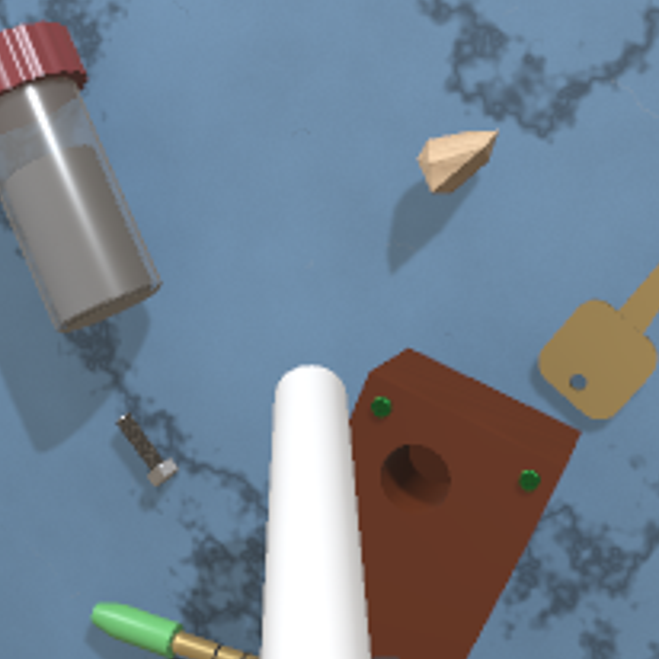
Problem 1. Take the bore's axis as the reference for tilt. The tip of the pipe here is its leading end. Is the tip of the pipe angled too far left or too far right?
Too far left
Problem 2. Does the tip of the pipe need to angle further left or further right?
Further right
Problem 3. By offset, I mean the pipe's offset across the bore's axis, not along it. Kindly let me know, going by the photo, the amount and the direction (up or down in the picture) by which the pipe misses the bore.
Up, 17 mm
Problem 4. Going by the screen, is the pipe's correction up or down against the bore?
The correction is down on the screen.
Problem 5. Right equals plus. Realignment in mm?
21 mm
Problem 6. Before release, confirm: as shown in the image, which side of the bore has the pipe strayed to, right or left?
Left
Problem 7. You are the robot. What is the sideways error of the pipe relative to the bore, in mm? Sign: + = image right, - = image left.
-21 mm
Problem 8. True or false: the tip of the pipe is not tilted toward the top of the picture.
False
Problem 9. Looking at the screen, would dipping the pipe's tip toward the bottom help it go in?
Yes
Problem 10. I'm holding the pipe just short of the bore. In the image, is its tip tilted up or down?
Up
